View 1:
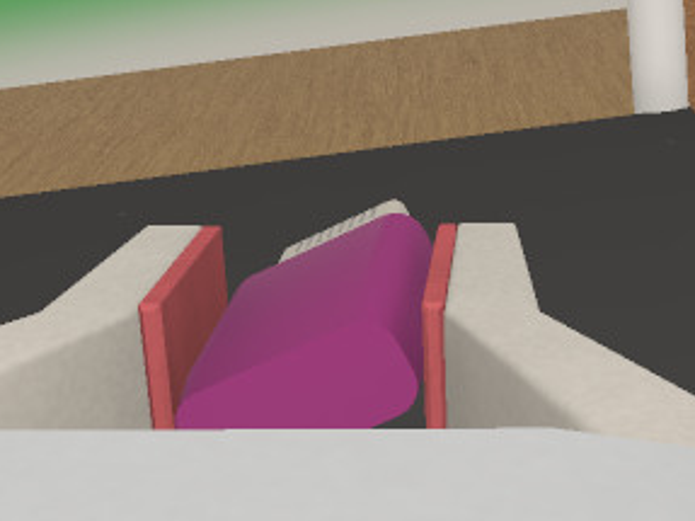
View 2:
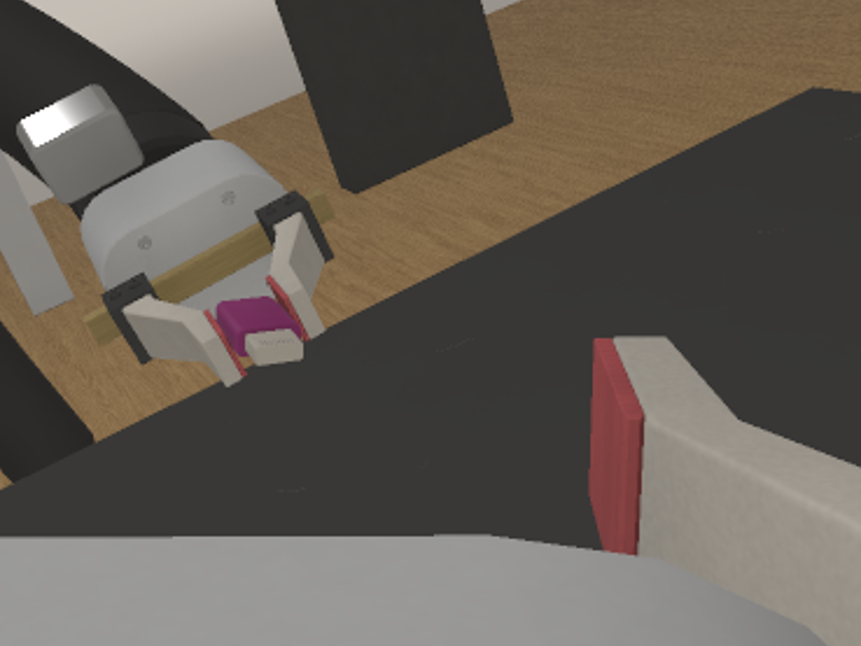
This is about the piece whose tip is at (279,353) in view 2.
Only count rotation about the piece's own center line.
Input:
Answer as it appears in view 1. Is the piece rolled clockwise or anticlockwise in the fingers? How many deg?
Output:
25° anticlockwise

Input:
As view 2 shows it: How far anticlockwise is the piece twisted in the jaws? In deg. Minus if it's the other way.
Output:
-25

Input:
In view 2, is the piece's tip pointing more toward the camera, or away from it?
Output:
toward

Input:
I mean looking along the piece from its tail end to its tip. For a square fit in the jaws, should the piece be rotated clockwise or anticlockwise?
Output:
clockwise

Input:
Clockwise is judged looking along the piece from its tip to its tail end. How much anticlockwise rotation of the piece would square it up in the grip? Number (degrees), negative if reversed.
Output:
+25
